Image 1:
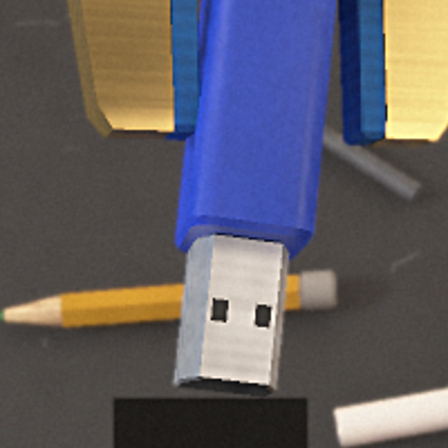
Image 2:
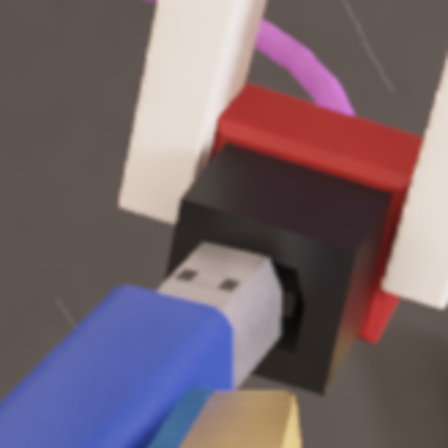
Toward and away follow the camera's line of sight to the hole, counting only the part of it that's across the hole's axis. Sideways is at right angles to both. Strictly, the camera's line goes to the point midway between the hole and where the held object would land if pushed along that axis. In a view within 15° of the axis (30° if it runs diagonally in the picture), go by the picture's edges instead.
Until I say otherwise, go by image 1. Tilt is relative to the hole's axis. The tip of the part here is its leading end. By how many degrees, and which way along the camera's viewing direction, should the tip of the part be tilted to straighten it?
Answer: 5° away from the camera

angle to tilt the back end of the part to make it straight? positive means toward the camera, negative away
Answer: +5°

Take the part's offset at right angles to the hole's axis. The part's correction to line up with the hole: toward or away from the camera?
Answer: Away

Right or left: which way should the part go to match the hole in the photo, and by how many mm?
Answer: Left, 1.4 mm

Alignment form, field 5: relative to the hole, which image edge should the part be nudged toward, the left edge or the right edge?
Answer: Left edge

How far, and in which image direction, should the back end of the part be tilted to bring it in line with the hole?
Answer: 6° to the left
